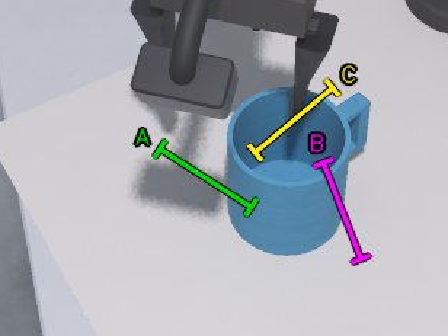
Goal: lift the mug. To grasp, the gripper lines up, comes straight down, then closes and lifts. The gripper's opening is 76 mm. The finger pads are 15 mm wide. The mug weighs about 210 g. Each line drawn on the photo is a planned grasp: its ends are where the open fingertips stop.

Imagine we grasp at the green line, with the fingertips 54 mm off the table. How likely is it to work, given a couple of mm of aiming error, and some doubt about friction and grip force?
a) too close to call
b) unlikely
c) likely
b
